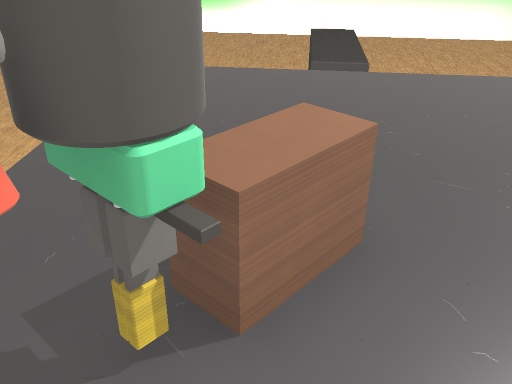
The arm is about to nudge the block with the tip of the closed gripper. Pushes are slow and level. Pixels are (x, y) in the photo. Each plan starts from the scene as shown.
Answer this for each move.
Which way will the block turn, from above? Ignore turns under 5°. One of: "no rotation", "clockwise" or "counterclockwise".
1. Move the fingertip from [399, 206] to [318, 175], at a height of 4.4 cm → counterclockwise
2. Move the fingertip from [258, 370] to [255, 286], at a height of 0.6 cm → clockwise
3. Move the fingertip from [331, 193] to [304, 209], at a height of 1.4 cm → no rotation
